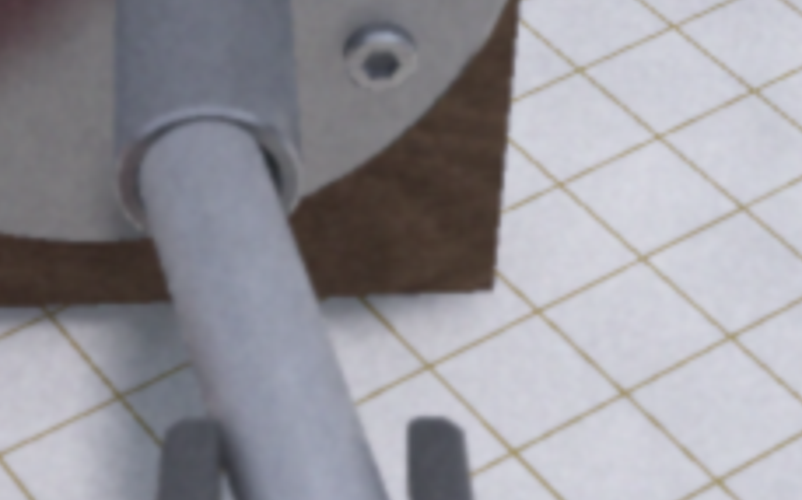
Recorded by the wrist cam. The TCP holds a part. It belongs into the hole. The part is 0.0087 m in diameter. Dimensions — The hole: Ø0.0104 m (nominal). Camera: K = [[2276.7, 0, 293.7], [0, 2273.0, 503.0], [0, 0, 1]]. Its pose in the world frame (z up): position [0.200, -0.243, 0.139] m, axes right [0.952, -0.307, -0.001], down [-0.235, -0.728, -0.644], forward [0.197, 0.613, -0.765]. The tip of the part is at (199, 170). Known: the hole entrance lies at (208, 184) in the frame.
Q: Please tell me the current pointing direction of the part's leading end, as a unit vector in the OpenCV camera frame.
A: [-0.23, -0.69, 0.69]
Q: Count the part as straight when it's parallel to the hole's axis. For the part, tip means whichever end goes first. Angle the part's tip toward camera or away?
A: toward
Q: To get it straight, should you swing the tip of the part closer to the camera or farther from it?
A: closer
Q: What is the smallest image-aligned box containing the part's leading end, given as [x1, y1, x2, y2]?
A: [144, 122, 255, 215]
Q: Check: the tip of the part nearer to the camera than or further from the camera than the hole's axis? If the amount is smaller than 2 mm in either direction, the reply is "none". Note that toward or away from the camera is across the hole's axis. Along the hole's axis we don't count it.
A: Nearer
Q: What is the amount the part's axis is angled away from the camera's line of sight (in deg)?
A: 38 deg
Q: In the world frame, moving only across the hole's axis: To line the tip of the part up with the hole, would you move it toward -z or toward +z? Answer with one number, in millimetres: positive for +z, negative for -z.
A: -3.0
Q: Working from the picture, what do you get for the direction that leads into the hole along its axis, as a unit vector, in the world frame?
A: [0.26, 0.96, 0.00]
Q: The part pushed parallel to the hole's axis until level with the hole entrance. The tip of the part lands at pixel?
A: (199, 152)
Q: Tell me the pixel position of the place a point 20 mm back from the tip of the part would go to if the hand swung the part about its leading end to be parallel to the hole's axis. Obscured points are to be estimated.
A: (205, 383)
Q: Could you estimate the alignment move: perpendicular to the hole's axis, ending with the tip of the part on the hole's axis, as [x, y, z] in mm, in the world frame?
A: [0.5, -0.1, -3.0]
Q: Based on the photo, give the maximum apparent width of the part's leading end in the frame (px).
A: 113 px
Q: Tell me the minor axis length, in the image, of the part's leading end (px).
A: 90 px
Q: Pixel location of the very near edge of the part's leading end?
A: (197, 123)
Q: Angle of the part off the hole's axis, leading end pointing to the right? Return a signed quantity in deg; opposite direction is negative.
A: -10
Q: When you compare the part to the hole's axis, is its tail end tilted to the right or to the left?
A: Right
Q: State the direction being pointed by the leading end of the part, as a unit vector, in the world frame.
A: [0.08, 0.99, -0.08]
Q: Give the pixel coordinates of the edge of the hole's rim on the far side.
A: (210, 239)
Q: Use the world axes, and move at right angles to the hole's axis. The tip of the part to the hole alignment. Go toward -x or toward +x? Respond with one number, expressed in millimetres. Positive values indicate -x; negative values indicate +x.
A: -0.5
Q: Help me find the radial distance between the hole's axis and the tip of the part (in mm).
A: 3.1 mm
